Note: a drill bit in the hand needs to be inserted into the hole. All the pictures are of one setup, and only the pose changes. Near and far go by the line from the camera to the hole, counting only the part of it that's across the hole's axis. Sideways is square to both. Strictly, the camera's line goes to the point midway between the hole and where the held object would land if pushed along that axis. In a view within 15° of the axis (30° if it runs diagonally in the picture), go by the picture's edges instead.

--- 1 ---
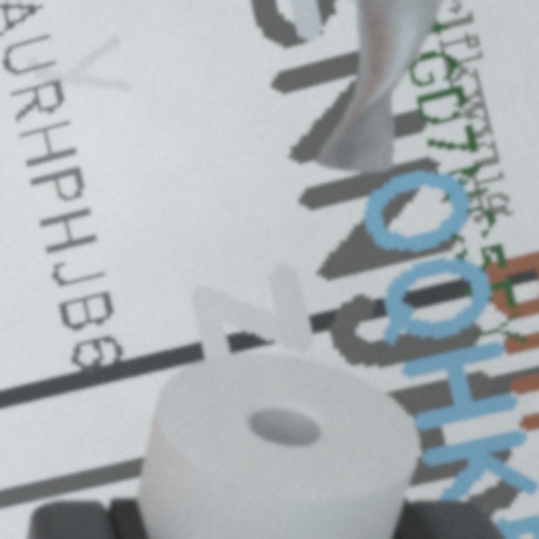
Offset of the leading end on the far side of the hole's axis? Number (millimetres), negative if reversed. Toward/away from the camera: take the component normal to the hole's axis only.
-2.0
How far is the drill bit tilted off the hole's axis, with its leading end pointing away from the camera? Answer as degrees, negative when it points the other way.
0
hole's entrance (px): (285, 422)

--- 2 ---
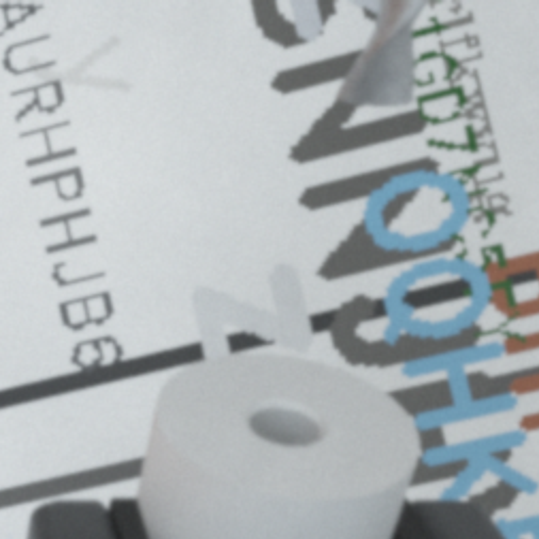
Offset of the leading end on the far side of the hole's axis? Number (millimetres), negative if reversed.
0.0
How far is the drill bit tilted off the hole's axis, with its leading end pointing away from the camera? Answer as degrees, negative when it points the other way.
0
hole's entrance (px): (285, 422)
